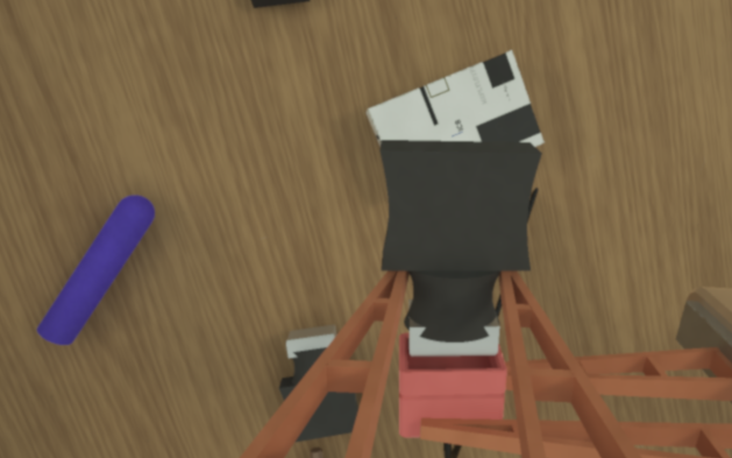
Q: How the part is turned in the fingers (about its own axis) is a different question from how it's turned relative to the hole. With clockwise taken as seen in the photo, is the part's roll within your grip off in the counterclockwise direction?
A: Yes
